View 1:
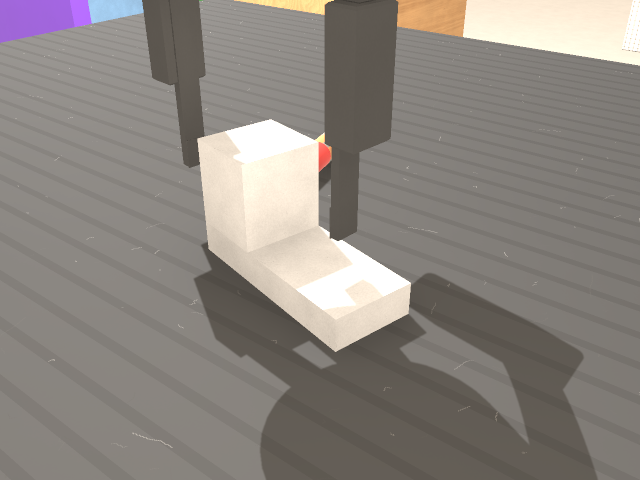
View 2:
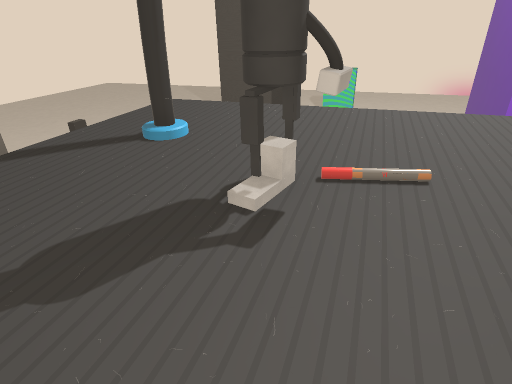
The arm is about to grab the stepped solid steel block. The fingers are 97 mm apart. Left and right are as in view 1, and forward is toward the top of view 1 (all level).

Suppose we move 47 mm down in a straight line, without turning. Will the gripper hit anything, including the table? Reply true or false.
true
